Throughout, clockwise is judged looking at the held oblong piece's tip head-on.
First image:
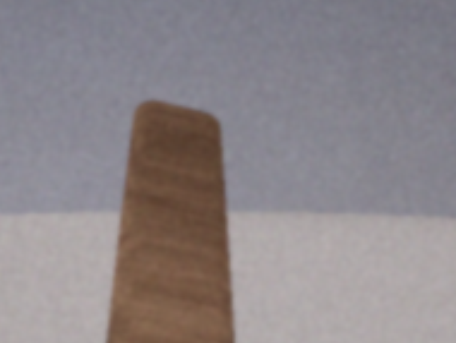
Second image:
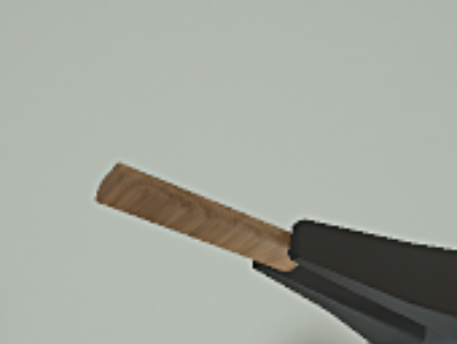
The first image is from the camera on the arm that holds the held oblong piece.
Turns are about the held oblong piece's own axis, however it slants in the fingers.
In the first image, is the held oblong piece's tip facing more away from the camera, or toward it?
Away
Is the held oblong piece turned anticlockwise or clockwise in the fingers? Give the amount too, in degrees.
Anticlockwise, 16°
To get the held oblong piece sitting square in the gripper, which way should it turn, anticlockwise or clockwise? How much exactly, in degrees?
Clockwise, 16°
